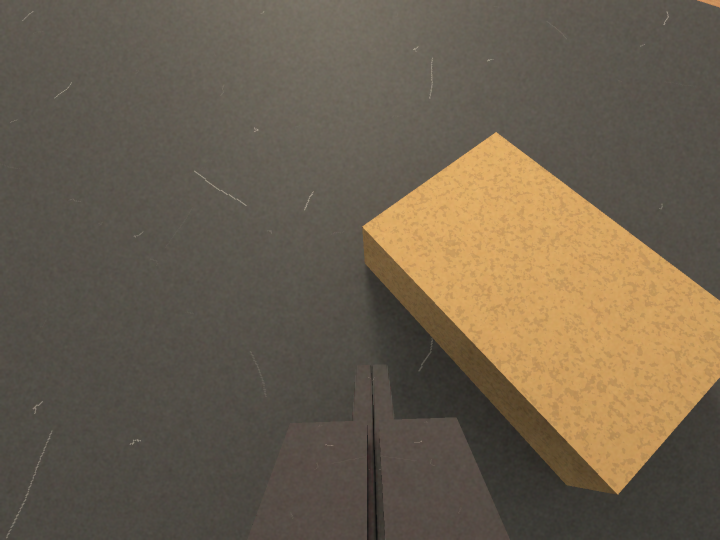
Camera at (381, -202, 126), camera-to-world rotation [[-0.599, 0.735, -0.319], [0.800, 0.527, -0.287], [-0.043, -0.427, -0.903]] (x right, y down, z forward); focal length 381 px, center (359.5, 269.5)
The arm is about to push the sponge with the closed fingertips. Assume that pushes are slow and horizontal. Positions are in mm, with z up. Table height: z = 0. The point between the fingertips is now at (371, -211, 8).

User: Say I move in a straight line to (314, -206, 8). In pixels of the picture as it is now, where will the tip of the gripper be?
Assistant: (483, 267)

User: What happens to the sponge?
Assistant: It slides, and turns clockwise by about 30° (seen from above).
